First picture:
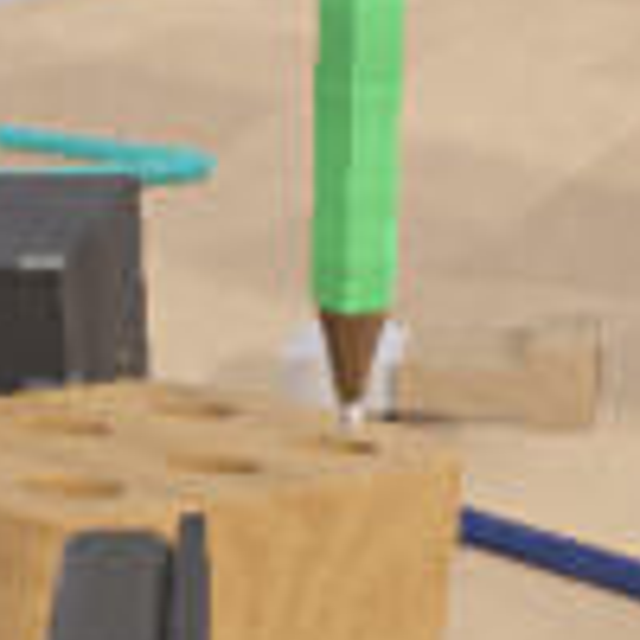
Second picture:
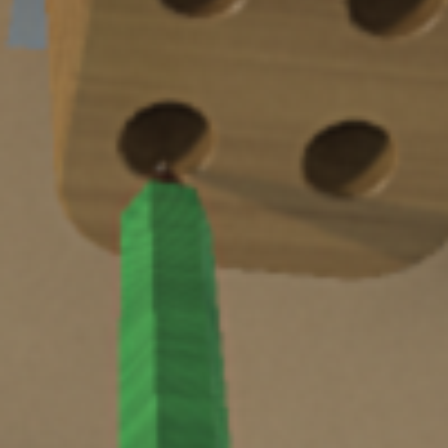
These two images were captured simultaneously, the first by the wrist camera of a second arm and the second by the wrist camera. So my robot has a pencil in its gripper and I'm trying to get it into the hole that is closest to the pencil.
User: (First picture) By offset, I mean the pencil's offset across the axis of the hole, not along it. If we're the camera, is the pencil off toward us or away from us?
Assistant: away from us
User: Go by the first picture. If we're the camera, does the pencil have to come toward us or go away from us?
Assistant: toward us
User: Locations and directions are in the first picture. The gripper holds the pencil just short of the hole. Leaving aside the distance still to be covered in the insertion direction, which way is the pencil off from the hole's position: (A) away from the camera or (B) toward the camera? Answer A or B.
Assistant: A
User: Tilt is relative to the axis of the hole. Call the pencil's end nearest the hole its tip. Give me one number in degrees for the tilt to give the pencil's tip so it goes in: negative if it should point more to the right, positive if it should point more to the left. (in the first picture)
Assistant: +4°
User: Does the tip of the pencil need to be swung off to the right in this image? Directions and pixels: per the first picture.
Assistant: No.
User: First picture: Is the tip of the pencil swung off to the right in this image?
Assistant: Yes.
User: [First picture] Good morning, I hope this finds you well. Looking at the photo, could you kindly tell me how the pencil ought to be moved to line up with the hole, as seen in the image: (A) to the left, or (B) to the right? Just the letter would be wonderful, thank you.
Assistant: A
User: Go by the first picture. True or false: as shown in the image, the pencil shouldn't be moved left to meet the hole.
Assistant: False
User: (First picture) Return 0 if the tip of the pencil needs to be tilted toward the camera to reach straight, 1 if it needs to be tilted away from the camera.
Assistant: 0
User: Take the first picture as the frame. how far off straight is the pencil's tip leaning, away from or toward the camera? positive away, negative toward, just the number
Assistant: +14°
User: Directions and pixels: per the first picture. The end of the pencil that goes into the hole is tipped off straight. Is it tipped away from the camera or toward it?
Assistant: away
